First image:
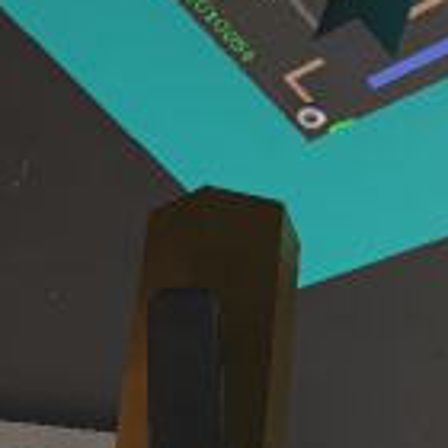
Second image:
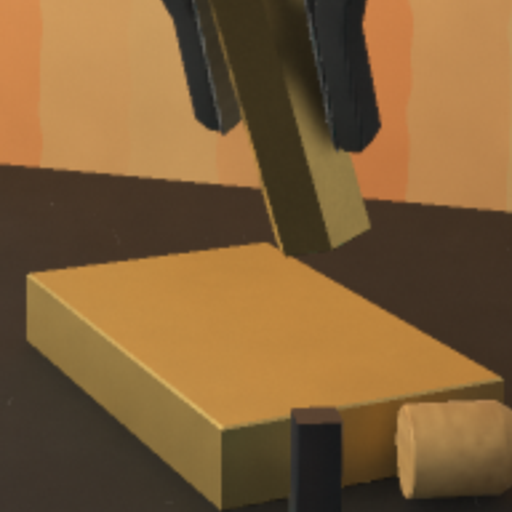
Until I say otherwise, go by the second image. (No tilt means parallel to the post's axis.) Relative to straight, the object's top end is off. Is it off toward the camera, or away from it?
toward
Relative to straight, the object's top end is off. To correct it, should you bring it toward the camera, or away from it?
away
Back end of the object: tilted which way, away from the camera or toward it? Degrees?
Toward the camera, 3°
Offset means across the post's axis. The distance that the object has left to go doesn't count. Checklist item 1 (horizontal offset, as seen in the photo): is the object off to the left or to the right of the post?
Right
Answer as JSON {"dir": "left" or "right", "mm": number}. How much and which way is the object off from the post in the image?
{"dir": "right", "mm": 0.7}
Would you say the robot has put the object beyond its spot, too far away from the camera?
Yes
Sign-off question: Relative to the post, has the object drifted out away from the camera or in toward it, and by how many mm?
Out away from the camera, 6.9 mm
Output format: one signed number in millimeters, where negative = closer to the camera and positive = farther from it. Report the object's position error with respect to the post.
6.9
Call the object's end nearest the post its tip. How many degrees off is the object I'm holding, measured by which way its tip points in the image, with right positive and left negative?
16°
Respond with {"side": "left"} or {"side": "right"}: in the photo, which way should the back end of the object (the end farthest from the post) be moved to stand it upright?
{"side": "right"}
